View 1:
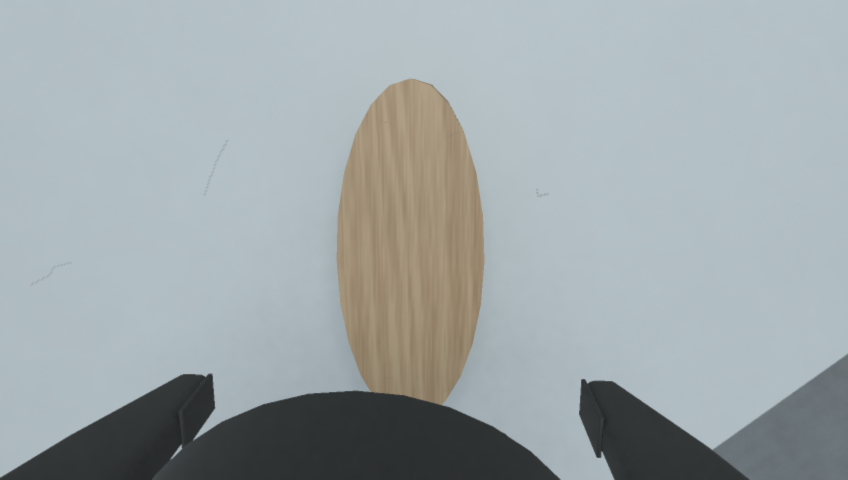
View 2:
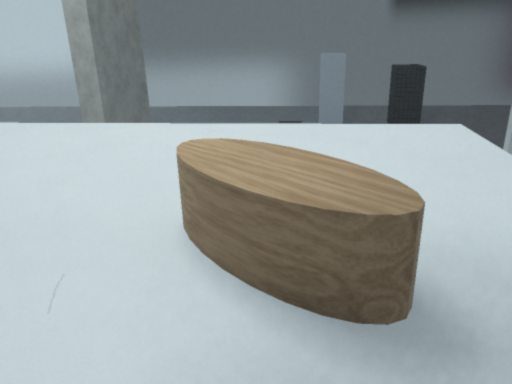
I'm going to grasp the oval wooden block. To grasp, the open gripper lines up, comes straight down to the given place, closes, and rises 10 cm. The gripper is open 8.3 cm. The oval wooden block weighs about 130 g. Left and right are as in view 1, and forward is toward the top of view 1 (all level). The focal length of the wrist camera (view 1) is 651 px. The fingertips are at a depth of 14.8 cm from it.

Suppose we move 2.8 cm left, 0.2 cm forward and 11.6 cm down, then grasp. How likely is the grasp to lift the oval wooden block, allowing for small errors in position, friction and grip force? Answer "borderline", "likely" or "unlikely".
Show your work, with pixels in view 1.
Open fingertips: (243, 251) and (450, 253)
Their height above the table: 1.9 cm
Way in: a finger hits the oval wooden block at (451, 277).
Answer: unlikely
